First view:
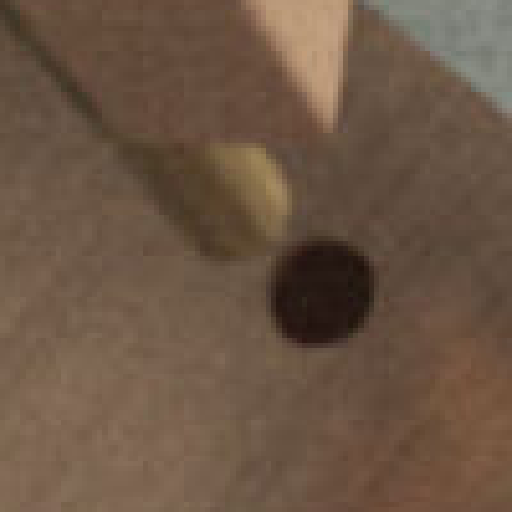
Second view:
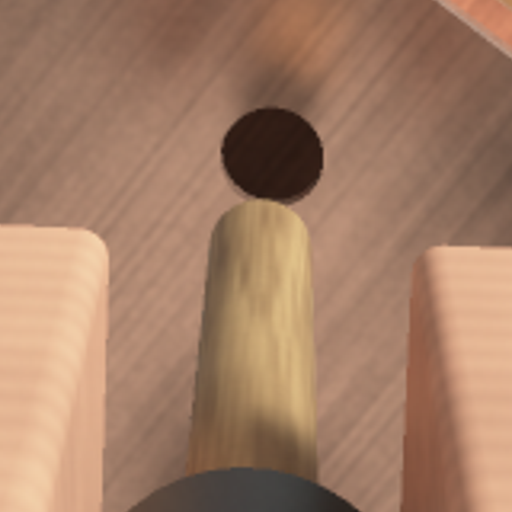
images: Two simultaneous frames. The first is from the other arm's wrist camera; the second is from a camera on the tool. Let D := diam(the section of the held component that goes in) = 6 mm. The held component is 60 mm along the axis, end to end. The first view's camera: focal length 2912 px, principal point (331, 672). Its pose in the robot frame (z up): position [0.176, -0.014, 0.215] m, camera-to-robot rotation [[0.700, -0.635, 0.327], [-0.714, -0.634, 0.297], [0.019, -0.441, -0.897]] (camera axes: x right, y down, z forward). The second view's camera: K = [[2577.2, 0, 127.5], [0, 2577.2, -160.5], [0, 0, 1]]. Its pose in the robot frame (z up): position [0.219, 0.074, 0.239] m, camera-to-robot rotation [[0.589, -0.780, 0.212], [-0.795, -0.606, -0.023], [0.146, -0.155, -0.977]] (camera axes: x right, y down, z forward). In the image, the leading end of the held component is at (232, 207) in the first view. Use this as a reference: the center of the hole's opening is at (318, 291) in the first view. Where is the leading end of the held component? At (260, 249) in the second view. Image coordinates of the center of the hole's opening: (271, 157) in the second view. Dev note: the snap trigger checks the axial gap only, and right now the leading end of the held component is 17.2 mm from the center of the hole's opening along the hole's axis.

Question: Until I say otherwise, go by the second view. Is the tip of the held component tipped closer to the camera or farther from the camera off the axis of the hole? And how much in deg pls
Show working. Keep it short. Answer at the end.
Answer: If it were straight, the held component would be seen about 18° from end-on
It's seen about 17° from end-on
Its tail end leans 18 - 17 = 1° closer to the camera, so its tip points farther from the camera
=> Farther, 1°
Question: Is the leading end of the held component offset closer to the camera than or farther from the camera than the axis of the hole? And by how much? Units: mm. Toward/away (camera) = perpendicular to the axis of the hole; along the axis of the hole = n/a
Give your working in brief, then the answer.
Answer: The second view: tip at (260, 249), hole at (271, 157)
The first view: tip at (232, 207), hole at (318, 291)
Let g be the gap along the axis, d the offset away from the second view's camera, and s the offset to the right in the second view
s ≈ 0.0 mm
In the second view it looks 5.4 mm out along the axis: 0.28 g + 0.96 d = 5.4
In the first view it looks 6.2 mm out along the axis: 0.38 g - 0.58 d - 0.72 s = 6.2
Solving: g = 17.2 mm, d = 0.6 mm
=> Farther, 0.6 mm
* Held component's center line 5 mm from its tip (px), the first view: (207, 175)
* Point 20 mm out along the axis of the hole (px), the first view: (219, 179)
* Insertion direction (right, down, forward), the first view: [0.25, 0.16, 0.95]
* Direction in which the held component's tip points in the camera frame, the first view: [0.22, 0.18, 0.96]
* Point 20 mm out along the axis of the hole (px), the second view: (259, 254)
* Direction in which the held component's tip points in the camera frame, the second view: [0.06, -0.14, 0.99]
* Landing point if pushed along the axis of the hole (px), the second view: (270, 167)
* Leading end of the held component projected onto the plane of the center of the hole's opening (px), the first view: (316, 302)
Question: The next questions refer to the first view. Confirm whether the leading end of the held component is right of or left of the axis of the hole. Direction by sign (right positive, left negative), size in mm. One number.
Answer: -0.1
